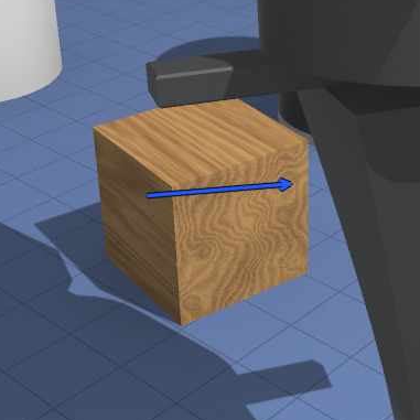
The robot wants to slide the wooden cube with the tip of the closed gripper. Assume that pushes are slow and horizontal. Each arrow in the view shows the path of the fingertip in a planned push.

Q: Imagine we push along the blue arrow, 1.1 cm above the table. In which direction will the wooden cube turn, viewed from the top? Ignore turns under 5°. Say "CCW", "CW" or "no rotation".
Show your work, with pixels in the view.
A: The push goes from (148, 195) to (289, 183).
In the view, it goes mostly right.
The center of mass is at (202, 201). Projected to the push's height, it's at (204, 238).
The push's line passes above the center of mass.
Pushing right, above the center of mass, turns it clockwise.
Answer: CW
